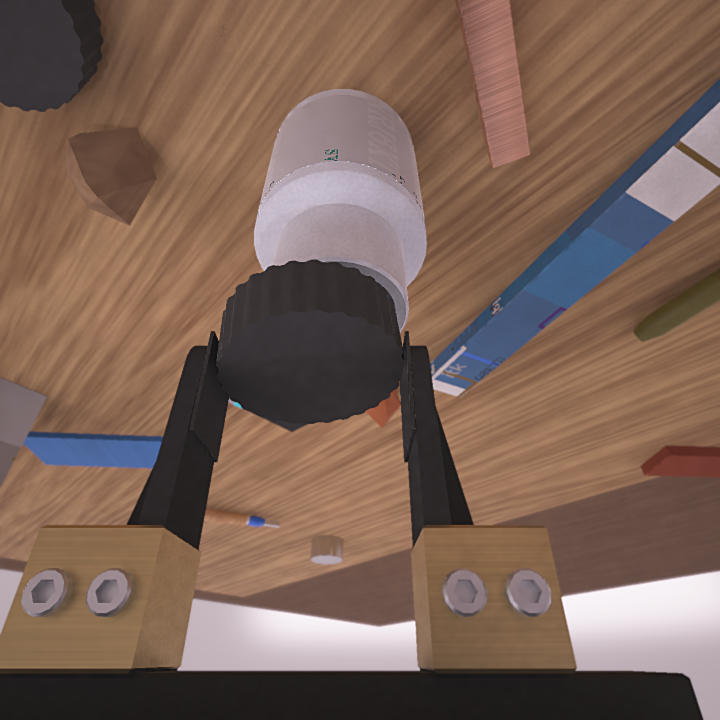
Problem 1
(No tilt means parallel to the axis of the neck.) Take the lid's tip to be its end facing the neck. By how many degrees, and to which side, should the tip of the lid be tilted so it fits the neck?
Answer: 5° to the right

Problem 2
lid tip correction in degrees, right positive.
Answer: 5

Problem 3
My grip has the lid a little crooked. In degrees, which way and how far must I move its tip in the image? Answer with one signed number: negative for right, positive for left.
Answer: -5°

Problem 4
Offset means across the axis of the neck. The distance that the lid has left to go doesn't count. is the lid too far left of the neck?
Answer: yes

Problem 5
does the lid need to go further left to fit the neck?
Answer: no

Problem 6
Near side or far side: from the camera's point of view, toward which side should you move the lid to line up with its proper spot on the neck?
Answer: Near side
